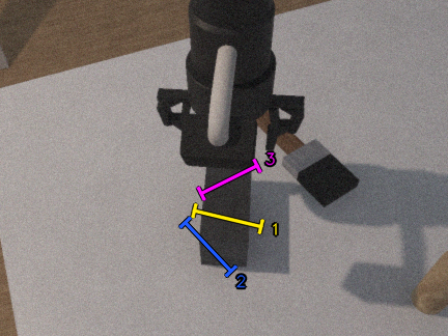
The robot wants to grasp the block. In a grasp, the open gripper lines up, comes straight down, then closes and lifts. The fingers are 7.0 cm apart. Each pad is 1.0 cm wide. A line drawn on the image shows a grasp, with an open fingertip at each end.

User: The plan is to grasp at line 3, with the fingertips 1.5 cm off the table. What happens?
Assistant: It slips out as the fingers close.
